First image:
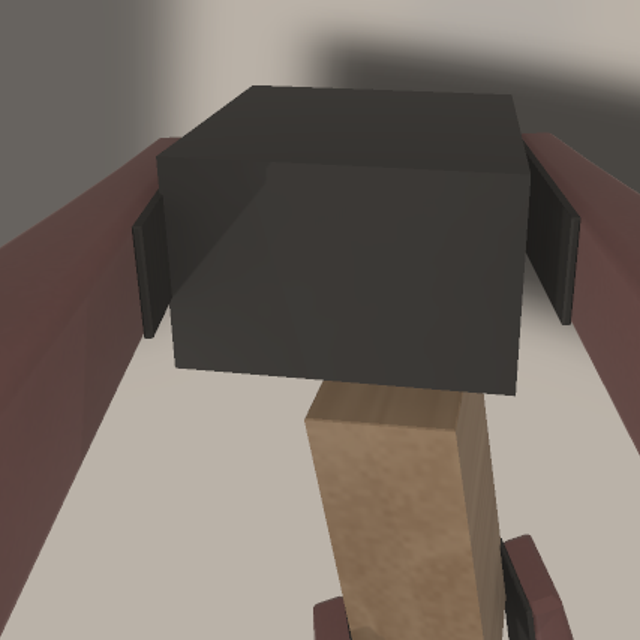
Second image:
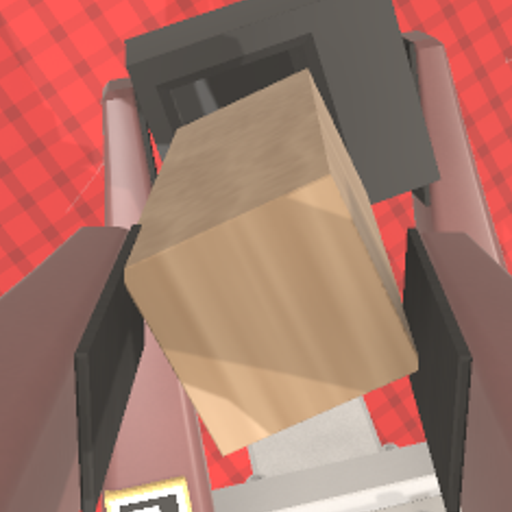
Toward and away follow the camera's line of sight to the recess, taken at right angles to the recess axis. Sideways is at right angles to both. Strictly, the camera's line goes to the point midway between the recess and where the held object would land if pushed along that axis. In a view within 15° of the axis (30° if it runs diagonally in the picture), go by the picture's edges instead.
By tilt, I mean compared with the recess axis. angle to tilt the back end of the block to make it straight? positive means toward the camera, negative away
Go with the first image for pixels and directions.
+2°
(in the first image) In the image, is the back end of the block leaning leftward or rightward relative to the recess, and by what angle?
Rightward, 8°
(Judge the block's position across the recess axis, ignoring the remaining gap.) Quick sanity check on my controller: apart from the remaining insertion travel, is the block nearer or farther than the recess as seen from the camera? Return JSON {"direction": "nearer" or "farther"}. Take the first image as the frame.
{"direction": "nearer"}
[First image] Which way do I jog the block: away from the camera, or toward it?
away
